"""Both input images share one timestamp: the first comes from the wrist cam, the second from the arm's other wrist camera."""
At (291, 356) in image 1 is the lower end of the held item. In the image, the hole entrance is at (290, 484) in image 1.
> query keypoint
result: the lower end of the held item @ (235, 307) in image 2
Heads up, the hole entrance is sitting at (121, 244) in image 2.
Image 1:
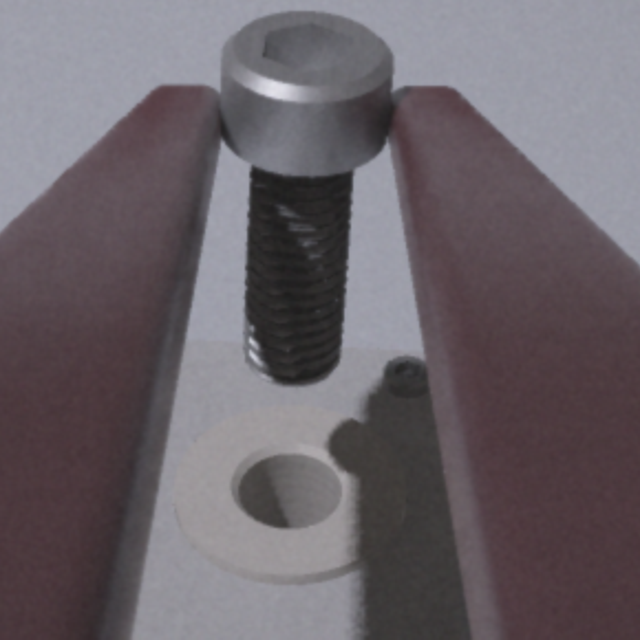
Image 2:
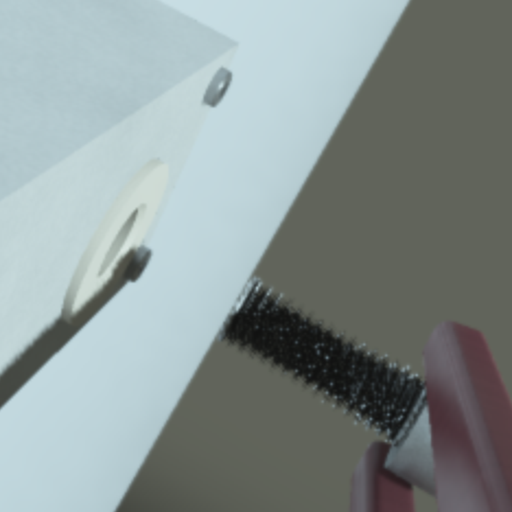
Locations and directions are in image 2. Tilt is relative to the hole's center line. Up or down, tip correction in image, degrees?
Down 2°
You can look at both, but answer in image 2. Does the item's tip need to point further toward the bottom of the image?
Yes
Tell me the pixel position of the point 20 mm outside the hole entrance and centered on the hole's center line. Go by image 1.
(292, 334)
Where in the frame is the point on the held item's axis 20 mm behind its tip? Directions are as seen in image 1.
(300, 192)
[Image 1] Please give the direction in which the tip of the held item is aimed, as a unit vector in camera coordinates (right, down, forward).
[-0.05, 0.88, 0.48]
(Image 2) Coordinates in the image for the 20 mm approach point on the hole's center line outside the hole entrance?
(253, 317)
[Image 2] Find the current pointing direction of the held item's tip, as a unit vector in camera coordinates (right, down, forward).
[-0.86, -0.50, 0.07]
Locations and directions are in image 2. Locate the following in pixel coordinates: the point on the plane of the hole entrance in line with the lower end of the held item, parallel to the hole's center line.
(121, 244)
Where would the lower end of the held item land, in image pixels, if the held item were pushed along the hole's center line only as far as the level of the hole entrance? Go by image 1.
(290, 485)
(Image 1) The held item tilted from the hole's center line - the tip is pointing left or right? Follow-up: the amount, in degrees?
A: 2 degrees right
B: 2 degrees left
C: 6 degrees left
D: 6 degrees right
B
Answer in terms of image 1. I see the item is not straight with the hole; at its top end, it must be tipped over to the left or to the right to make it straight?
It must be tipped to the left.
